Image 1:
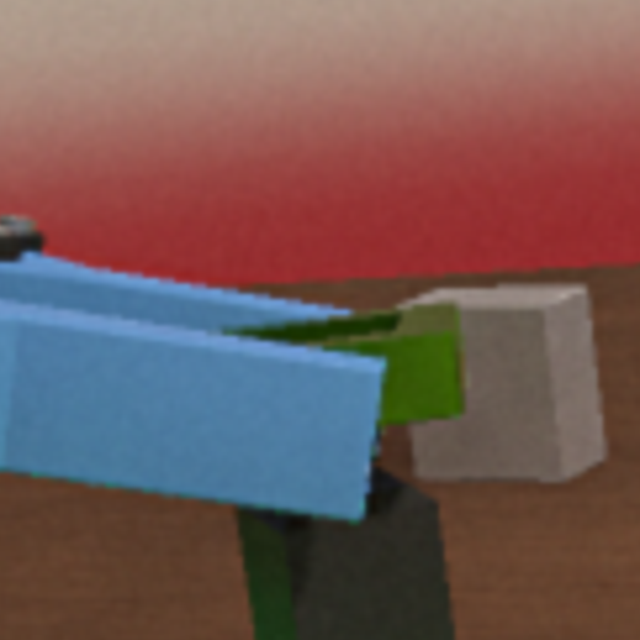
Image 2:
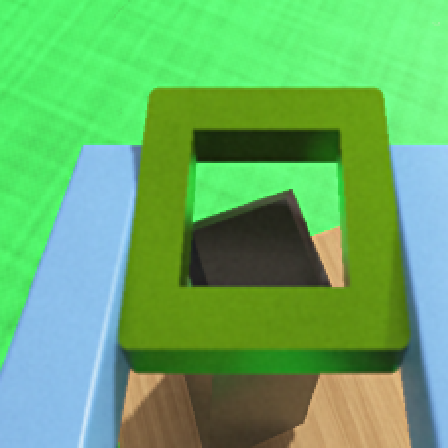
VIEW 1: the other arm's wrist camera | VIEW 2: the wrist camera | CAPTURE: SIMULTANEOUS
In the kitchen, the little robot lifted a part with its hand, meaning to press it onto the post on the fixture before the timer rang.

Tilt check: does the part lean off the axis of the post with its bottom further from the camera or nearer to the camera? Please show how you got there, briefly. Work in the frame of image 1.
If it were straight, the part would be seen about 78° from end-on
It's seen about 82° from end-on
Its rear end leans 82 - 78 = 4° further from the camera, so its bottom points nearer to the camera
Answer: Nearer

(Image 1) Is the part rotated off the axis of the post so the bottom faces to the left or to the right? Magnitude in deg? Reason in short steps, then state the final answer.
Bottom at (323, 414)
10 mm back along its center line: (310, 326)
If it were straight, that would be at (311, 327)
The difference has a component of 0.6 px to the left
At about 9.09 px/mm, that's 0.6 / 9.09 = 0.1 mm
Its rear end leans asin(0.1 / 10) = 1° that way, so its bottom points to the right
Answer: 1° right

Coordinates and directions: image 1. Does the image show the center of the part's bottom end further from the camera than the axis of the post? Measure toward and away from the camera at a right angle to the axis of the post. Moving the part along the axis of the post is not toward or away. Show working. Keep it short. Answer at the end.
Image 1: bottom at (323, 414), post at (332, 485)
Image 2: bottom at (266, 234), post at (256, 262)
Let g be the gap along the axis, d the offset away from image 1's camera, and s the offset to the right in image 1
s ≈ 0.2 mm
In image 1 it looks 8.1 mm out along the axis: 0.97 g + 0.23 d = 8.1
In image 2 it looks 0.7 mm across the axis (right is positive): -0.98 d - 0.2 s = 0.7
Solving: g = 8.5 mm, d = -0.8 mm
Answer: No

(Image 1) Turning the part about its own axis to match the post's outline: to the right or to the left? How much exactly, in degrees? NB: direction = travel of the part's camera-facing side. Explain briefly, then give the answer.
Across its bottom, its midline runs from (180, 431) to (466, 396)
Matched to the post, that would run from (184, 438) to (457, 391)
So it's rolled about 21° to the left
Answer: 21° right
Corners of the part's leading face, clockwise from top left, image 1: (195, 411), (468, 378), (464, 416), (163, 454)
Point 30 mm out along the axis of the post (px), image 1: (294, 223)
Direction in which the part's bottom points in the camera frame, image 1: [0.11, 0.97, 0.23]
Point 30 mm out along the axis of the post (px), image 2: (271, 153)
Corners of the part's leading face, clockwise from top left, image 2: (157, 122), (377, 122), (403, 375), (125, 375)
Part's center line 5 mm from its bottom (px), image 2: (265, 217)
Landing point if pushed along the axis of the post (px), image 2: (262, 260)
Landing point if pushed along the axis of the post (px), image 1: (334, 487)

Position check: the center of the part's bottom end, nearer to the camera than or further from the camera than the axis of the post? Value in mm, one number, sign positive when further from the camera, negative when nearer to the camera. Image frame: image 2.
0.4
